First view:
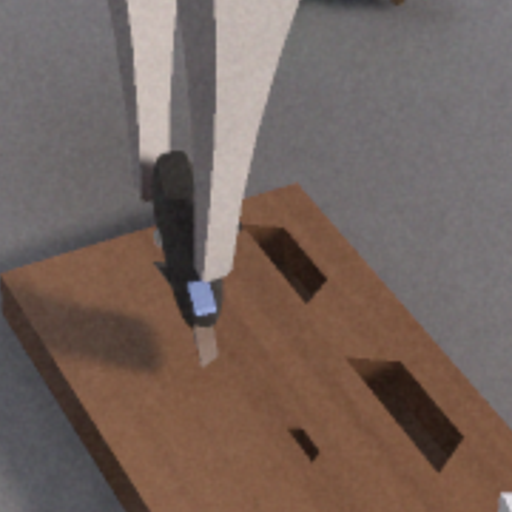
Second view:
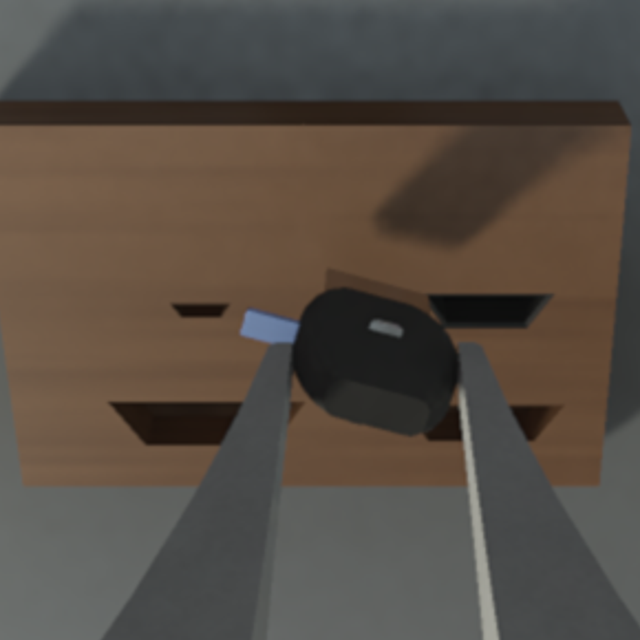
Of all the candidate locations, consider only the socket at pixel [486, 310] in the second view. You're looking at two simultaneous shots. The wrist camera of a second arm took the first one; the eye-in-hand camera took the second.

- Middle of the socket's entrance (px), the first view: [190, 289]
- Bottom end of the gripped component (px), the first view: [203, 337]
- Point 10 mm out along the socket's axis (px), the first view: [191, 236]
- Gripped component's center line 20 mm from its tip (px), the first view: [185, 232]
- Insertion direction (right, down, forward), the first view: [0.05, 0.77, 0.63]
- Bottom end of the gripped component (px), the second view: [374, 290]
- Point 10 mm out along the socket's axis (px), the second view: [493, 355]
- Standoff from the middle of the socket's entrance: 4 mm
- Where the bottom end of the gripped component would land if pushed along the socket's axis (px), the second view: [374, 275]
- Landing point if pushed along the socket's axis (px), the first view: [203, 356]

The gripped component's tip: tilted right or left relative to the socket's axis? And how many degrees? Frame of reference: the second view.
1° left

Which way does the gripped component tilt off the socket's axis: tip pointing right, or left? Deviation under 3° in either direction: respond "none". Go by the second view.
none

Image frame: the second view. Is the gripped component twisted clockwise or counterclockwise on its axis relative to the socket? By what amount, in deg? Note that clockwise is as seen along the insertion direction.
16° clockwise

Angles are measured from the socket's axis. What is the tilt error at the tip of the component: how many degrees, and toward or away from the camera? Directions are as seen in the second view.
8° away from the camera

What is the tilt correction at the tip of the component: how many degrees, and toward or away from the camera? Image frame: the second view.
8° toward the camera

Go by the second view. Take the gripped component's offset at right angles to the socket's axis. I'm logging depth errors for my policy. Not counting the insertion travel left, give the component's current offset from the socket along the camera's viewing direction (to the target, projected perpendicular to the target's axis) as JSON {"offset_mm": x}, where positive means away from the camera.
{"offset_mm": -6}

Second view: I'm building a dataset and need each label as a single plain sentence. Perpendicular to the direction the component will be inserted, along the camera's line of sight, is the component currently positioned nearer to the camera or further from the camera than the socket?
It is positioned nearer to the camera.

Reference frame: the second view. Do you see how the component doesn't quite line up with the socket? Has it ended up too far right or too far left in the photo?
It's ended up too far left.

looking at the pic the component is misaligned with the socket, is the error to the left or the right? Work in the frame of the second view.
to the left
